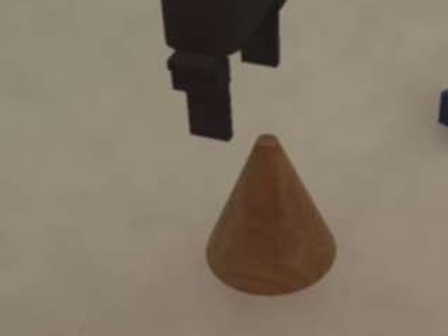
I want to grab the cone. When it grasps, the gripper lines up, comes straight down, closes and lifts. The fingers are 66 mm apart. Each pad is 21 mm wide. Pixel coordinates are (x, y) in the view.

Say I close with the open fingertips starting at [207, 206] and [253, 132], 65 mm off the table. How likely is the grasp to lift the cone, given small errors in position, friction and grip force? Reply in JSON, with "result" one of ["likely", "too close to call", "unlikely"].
{"result": "unlikely"}
